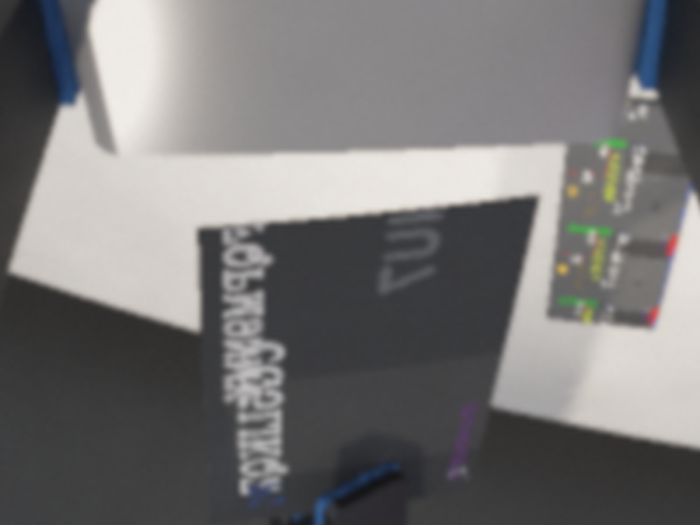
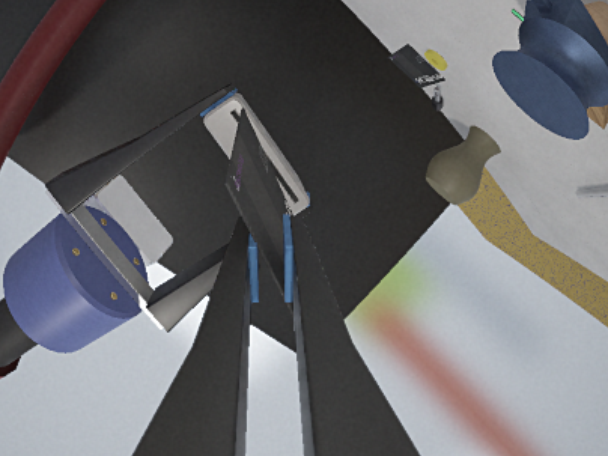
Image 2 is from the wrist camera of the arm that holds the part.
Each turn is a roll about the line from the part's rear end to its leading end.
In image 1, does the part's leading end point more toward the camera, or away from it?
toward

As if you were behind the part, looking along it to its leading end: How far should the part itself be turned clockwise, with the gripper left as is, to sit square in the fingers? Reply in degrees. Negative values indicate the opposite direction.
+22

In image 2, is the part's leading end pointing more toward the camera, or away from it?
away

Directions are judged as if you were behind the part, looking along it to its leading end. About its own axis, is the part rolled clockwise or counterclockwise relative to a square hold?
counterclockwise

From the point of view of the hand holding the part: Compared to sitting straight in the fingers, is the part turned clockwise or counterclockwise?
counterclockwise
